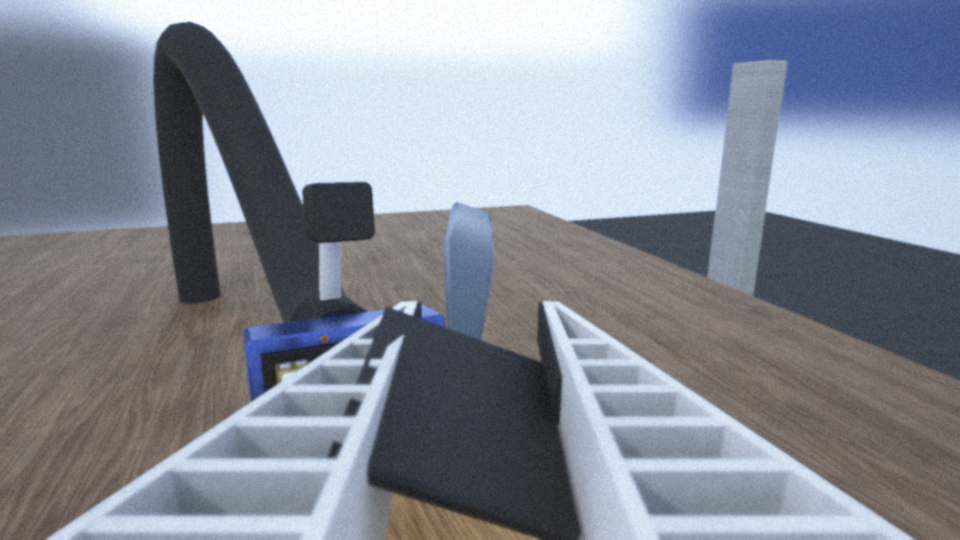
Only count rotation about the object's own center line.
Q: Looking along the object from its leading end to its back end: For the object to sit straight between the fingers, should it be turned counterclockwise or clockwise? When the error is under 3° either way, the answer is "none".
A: clockwise
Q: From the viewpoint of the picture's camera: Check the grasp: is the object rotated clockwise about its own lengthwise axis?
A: yes
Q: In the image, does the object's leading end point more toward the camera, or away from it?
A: away
